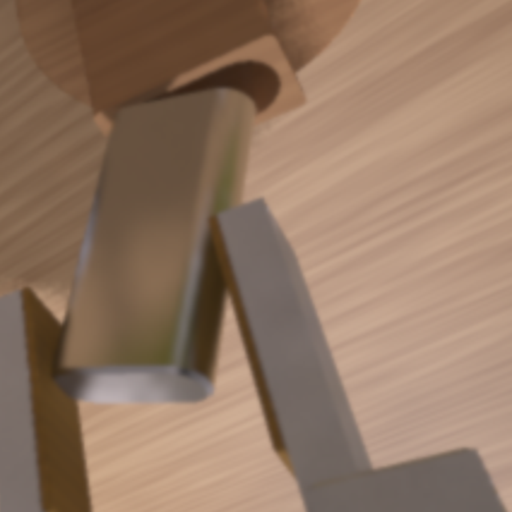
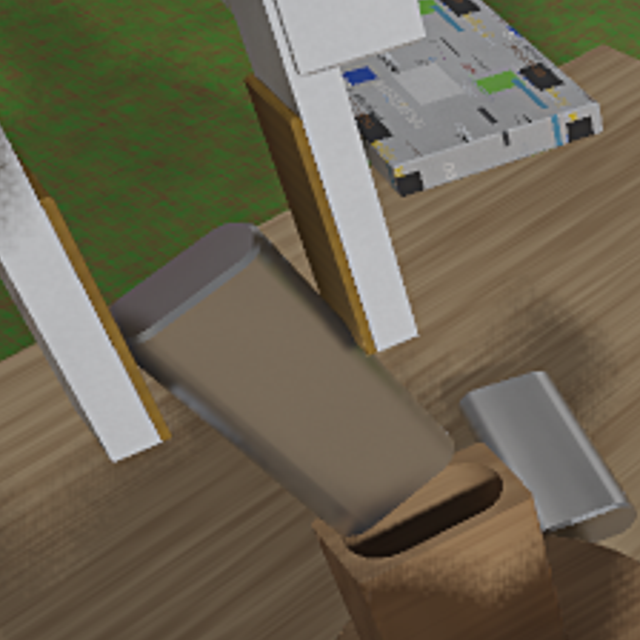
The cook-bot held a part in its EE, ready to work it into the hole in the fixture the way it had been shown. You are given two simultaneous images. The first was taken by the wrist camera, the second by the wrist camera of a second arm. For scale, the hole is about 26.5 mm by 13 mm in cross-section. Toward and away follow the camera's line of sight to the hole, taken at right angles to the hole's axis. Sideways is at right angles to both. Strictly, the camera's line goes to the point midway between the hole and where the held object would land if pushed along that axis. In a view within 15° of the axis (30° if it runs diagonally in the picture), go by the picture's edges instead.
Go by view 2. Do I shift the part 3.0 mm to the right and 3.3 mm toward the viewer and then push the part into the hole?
Not yet. Swing the part's tail end 19° to the right and 6° away from the viewer, pivoting on its tip. Then make that move, and push it straight in.
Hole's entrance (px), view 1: (198, 109)
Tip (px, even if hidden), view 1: (181, 114)
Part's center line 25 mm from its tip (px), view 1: (157, 236)
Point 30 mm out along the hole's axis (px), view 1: (238, 239)
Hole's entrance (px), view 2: (424, 509)
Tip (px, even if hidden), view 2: (394, 484)
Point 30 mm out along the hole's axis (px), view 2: (377, 366)
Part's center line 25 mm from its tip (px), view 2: (301, 395)
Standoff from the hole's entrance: 3.8 mm
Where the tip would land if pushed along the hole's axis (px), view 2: (400, 501)
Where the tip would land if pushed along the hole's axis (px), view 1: (177, 99)
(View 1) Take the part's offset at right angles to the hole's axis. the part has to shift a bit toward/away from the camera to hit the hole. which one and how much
away, 3.6 mm
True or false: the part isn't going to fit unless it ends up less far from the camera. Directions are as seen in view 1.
False
